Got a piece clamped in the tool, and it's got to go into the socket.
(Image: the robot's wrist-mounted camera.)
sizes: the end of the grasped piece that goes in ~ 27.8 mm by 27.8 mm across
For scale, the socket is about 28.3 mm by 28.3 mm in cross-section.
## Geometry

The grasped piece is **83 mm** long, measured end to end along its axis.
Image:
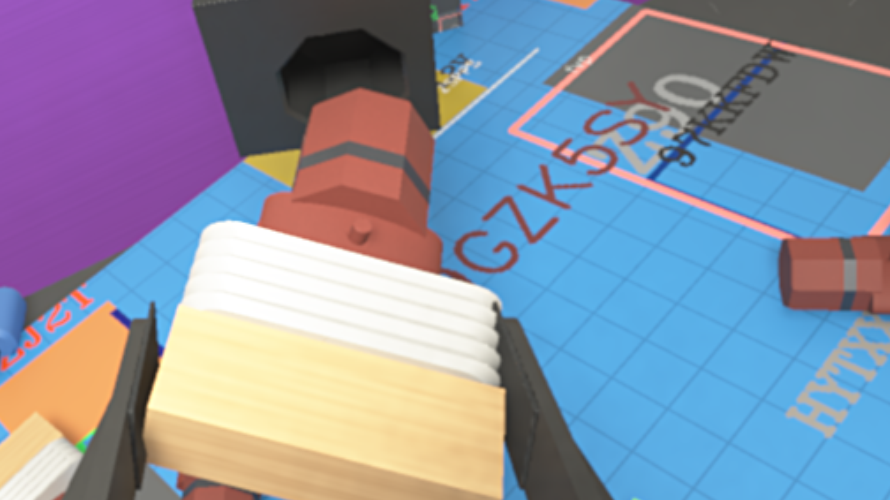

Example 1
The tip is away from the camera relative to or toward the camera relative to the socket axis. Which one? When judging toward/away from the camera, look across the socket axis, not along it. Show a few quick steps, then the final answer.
Tip at (368, 136), socket at (343, 84)
Gap along the axis ≈ 15.9 mm
Pushed straight in, it lands at (364, 90)
Its miss has a component of 8.3 px away from the camera
Scale that way ≈ 3.27 px/mm
Offset = 8.3 / 3.27 = 2.5 mm
=> away

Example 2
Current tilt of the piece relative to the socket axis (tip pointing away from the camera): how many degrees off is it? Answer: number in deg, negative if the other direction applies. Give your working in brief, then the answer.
If it were straight, the piece would be seen about 43° from end-on
It's seen about 44° from end-on
Its tail end leans 44 - 43 = 1° away from the camera, so its tip points toward the camera
=> -1

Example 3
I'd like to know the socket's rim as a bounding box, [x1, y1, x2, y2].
[281, 33, 405, 130]

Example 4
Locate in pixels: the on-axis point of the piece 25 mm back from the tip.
(354, 220)

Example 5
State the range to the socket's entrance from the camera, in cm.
21.4 cm

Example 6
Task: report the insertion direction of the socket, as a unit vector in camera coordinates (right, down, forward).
[0.01, -0.75, 0.66]

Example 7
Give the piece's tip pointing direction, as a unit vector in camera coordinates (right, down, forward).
[0.18, -0.75, 0.63]

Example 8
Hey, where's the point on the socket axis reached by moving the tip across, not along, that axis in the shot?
(346, 130)

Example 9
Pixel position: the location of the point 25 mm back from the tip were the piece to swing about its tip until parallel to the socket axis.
(375, 219)
